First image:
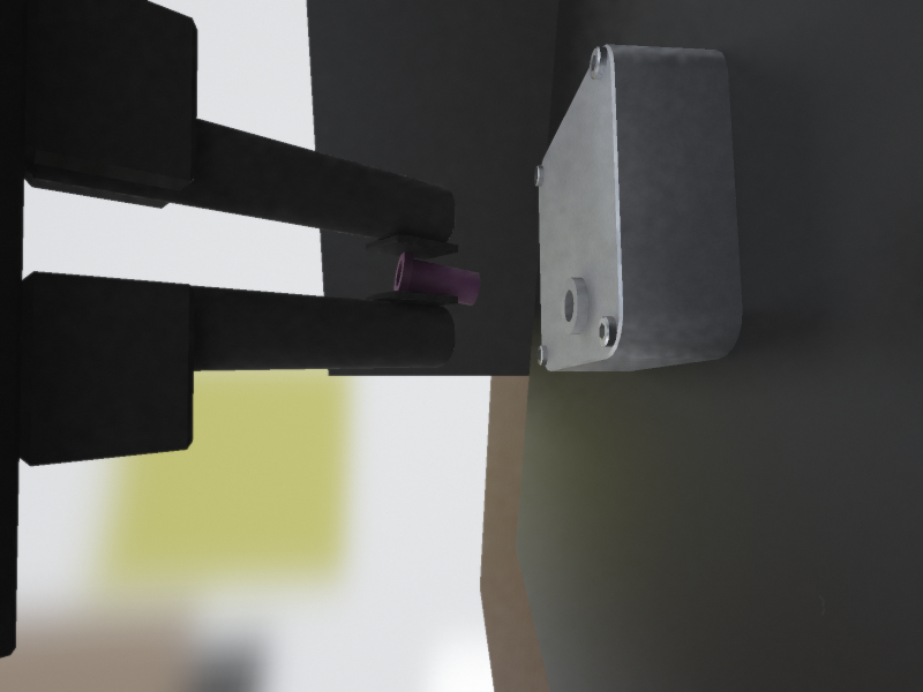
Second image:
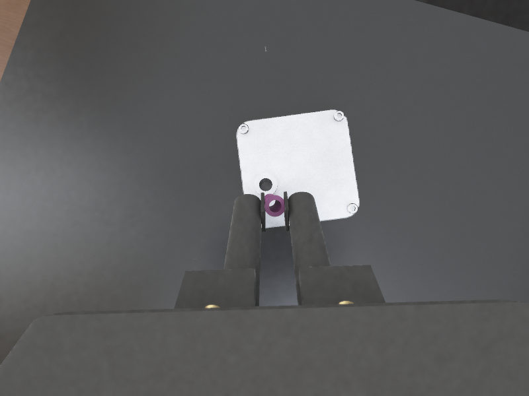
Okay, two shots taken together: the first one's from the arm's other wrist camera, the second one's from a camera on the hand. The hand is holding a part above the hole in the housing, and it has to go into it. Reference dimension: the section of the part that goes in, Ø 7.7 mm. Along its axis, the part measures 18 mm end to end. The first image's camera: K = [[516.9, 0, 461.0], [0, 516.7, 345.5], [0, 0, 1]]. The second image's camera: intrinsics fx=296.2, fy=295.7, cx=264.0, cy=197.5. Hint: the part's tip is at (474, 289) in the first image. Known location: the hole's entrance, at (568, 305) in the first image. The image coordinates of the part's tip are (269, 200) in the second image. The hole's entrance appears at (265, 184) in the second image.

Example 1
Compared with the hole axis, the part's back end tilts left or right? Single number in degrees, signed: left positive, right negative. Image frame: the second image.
-9
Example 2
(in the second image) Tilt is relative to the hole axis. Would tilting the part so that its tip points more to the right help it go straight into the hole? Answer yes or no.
yes
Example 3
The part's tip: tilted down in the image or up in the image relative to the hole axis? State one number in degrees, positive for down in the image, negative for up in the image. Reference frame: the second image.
-11
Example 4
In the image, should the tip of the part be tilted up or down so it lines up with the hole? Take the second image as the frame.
down
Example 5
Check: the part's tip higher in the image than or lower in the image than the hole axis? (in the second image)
lower
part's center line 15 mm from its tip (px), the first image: (411, 276)
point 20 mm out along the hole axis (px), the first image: (491, 305)
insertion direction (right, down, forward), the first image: [1.00, 0.01, 0.08]
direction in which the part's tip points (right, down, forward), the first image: [0.95, 0.16, 0.27]
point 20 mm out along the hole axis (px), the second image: (264, 180)
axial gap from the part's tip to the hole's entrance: 25.6 mm
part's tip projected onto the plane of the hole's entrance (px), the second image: (270, 202)
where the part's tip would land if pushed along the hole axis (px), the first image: (582, 290)
